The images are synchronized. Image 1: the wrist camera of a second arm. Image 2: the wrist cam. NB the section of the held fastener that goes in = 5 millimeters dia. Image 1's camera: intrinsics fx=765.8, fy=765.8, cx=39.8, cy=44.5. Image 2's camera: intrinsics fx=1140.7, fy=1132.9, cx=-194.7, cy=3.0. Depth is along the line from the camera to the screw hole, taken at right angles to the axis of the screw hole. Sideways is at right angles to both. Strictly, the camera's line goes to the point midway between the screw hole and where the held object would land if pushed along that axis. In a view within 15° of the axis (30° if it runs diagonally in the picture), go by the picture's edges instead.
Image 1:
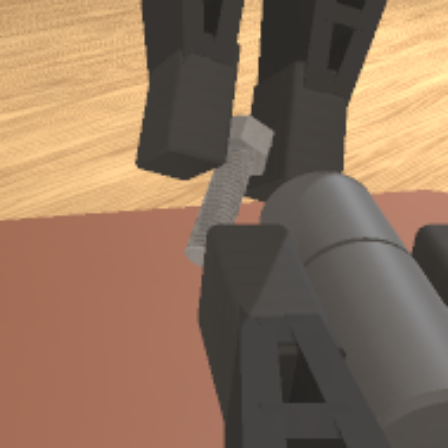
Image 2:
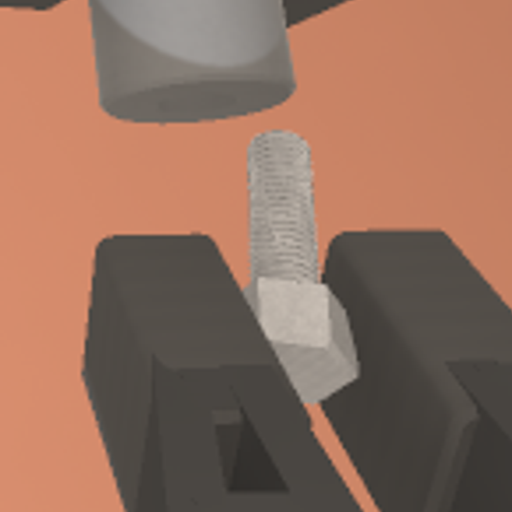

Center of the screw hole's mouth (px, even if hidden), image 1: (315, 217)
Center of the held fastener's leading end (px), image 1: (202, 258)
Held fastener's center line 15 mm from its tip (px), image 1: (233, 168)
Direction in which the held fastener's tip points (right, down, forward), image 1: [-0.42, 0.68, -0.60]
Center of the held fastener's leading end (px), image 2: (278, 149)
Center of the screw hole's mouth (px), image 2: (196, 103)
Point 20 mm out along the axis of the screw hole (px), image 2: (234, 380)
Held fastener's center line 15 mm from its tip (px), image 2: (285, 292)
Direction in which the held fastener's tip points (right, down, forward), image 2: [0.27, -0.62, 0.73]
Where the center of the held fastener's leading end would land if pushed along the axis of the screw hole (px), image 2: (275, 132)
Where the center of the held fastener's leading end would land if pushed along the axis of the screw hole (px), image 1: (205, 266)
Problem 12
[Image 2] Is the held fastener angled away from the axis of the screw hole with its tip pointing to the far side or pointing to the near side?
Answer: Far side
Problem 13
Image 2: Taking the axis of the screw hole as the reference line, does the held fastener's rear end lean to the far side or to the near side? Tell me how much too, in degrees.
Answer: 34 deg to the near side
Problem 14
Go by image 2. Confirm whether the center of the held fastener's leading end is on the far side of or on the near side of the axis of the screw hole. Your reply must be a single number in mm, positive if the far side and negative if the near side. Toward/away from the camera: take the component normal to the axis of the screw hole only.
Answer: 13.9
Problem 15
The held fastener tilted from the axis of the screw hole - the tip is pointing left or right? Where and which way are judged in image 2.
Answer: Right
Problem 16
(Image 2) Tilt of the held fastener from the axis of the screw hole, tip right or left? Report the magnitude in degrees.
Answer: 5 deg right
